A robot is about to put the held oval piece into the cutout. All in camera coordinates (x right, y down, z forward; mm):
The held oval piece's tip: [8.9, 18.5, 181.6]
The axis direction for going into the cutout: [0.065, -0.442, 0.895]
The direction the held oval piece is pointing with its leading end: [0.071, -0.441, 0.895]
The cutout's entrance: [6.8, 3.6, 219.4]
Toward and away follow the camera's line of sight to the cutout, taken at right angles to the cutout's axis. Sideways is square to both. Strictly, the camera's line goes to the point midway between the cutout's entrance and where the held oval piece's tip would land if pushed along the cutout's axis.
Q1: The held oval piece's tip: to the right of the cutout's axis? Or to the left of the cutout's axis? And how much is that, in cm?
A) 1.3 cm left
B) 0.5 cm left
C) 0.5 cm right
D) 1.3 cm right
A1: C
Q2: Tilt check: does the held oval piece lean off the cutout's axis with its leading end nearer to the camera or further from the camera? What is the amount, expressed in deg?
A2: 0°
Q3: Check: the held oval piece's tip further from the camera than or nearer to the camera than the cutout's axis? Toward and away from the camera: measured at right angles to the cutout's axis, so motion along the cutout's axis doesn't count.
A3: nearer
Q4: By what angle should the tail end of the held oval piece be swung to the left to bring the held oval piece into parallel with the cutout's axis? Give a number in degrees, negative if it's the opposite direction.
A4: 0
